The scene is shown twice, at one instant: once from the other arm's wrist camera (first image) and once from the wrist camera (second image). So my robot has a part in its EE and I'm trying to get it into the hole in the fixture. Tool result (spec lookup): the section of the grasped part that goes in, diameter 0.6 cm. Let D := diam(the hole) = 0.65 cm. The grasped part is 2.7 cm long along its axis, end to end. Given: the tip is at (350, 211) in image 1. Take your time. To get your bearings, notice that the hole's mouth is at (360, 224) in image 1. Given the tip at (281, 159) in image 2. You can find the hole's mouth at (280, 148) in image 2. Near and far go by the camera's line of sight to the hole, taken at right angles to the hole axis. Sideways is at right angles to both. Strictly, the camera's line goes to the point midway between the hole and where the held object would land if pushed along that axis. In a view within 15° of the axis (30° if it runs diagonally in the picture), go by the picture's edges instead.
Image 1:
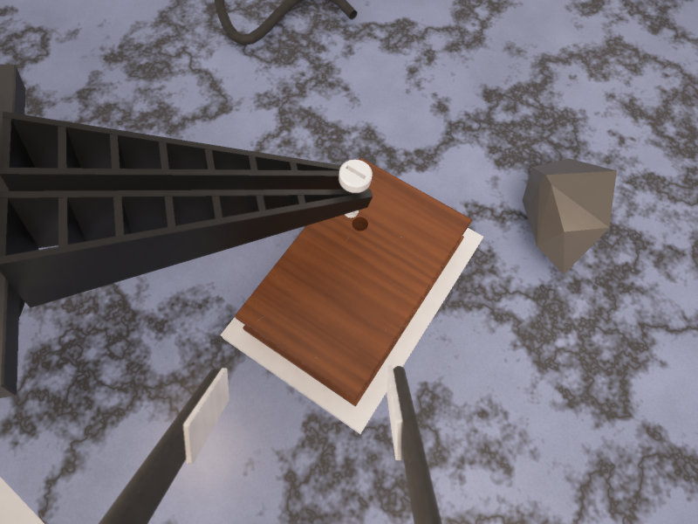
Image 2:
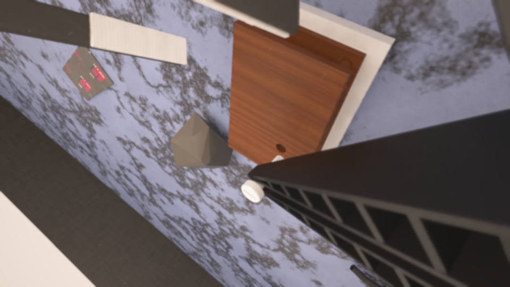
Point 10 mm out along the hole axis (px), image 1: (360, 211)
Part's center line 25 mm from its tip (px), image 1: (355, 175)
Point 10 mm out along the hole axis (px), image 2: (271, 159)
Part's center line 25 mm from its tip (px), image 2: (252, 191)
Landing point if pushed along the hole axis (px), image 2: (287, 151)
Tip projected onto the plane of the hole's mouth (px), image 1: (350, 220)
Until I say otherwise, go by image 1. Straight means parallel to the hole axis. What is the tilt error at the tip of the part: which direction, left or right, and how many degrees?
Left, 4°
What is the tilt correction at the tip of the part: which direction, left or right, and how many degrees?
Right, 4°
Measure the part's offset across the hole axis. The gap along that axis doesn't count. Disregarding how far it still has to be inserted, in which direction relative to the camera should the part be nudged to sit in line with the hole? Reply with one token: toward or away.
toward
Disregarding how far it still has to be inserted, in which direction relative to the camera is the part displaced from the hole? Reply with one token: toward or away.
away
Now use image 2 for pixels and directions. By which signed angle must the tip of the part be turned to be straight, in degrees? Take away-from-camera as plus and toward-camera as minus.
+3°
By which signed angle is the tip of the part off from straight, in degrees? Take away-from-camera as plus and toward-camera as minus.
-3°
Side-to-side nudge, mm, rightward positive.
-3.9 mm
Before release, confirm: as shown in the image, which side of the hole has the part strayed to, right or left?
Right
